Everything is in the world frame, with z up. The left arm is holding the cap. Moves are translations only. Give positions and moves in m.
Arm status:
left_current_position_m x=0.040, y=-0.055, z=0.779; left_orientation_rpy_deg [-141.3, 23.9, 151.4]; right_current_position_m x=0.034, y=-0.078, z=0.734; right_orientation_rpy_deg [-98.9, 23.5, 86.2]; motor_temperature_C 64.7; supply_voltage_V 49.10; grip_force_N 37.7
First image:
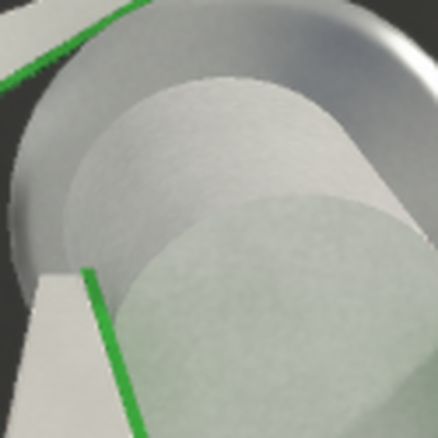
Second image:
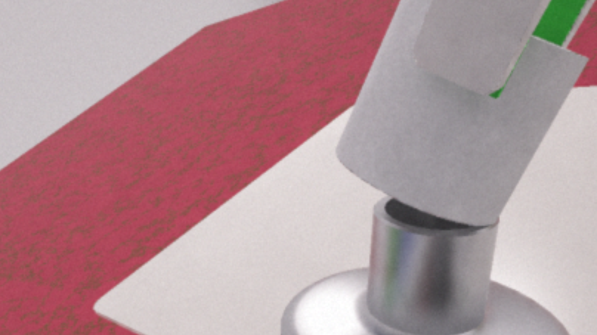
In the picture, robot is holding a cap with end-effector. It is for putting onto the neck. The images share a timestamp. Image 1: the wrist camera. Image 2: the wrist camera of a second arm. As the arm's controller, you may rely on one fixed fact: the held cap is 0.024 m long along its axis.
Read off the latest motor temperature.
64.7 C

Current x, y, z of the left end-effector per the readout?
x=0.040, y=-0.055, z=0.779
